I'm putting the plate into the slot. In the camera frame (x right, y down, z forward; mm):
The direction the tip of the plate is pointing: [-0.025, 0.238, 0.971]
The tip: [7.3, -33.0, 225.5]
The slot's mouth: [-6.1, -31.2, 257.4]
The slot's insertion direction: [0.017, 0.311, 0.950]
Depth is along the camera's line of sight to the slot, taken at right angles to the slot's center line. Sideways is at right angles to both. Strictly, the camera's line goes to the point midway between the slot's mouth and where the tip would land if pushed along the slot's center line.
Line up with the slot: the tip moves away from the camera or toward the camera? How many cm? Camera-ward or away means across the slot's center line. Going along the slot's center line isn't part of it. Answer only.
0.86 cm away
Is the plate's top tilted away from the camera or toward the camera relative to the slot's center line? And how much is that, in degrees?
4.4° toward
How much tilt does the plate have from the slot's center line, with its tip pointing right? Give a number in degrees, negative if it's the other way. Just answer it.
-2.3
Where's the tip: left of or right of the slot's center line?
Right
